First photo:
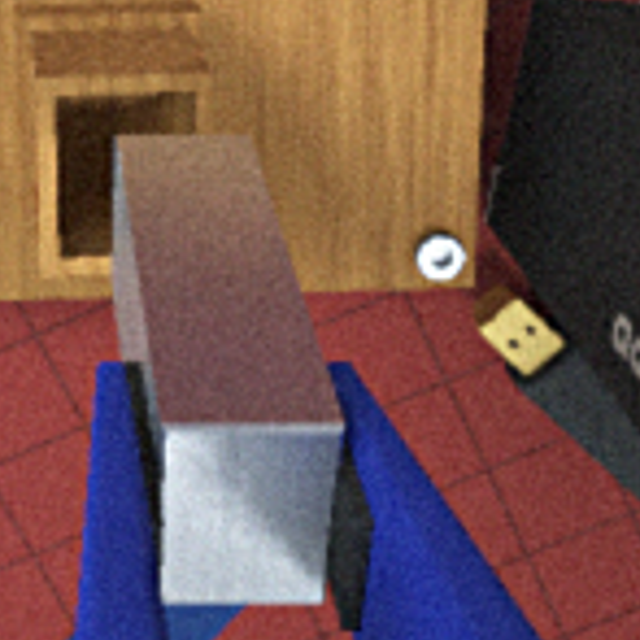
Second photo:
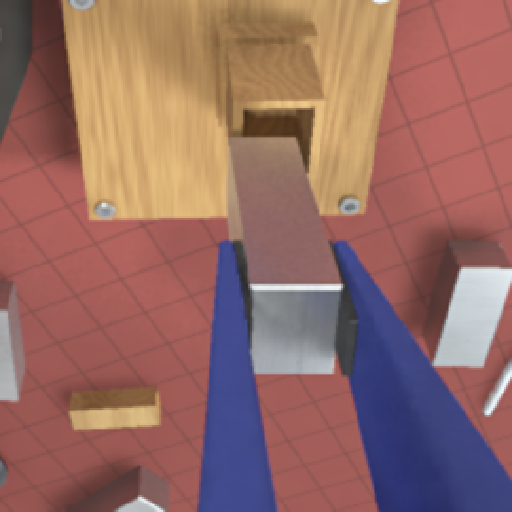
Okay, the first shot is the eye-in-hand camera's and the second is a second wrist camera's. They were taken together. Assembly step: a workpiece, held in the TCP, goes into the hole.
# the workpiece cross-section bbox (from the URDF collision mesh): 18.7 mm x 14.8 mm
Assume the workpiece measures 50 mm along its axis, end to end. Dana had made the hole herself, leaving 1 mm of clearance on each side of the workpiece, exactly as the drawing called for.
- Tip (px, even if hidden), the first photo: [178, 205]
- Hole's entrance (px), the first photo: [125, 175]
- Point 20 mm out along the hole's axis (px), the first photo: [141, 237]
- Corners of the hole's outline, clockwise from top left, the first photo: [54, 95], [195, 91], [195, 254], [58, 258]
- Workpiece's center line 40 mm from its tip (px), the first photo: [229, 440]
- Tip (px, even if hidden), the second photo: [259, 172]
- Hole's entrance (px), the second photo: [276, 142]
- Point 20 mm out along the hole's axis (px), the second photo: [287, 202]
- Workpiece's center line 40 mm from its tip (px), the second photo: [284, 292]
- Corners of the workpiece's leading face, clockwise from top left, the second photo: [230, 138], [292, 138], [287, 205], [228, 205]
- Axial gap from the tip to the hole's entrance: 10 mm
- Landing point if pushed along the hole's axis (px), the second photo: [255, 142]
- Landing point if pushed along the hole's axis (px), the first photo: [168, 175]

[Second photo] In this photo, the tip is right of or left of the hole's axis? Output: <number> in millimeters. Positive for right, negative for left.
-5

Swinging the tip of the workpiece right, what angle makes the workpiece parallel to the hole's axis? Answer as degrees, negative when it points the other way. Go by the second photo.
2

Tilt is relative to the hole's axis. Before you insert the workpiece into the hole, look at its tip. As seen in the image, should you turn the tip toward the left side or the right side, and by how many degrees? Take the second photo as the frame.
The right side, 2 degrees

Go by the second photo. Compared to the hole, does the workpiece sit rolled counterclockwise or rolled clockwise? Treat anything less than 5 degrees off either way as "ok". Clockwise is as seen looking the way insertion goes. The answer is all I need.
ok

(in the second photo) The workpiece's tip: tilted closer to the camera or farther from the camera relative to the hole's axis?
Farther

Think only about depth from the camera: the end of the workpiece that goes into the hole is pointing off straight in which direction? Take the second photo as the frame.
Away from the camera
